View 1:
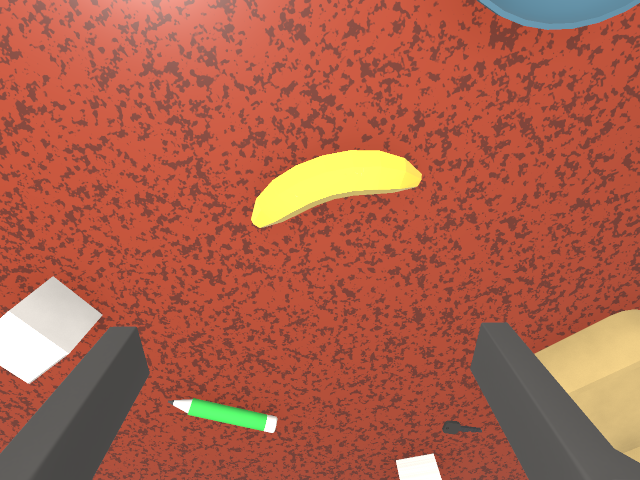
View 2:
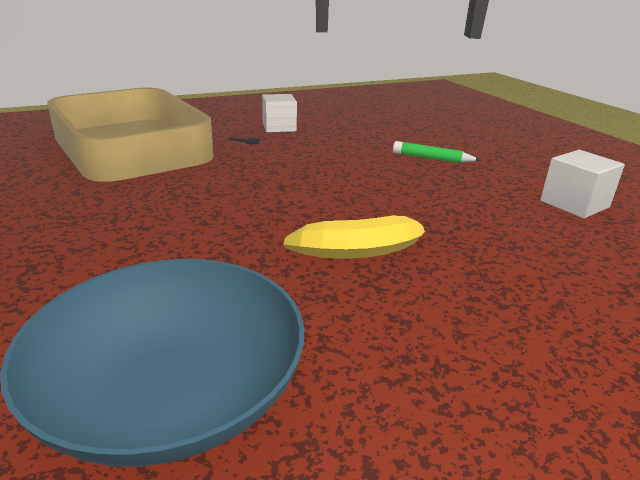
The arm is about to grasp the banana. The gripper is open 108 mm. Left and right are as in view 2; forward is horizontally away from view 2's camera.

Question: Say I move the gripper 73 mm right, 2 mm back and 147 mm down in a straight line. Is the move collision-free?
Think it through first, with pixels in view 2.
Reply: Path of the gripper's tip: (396, 33) to (459, 207)
Height above the table: 195 mm to 48 mm
Nothing is in the way.
Answer: Yes
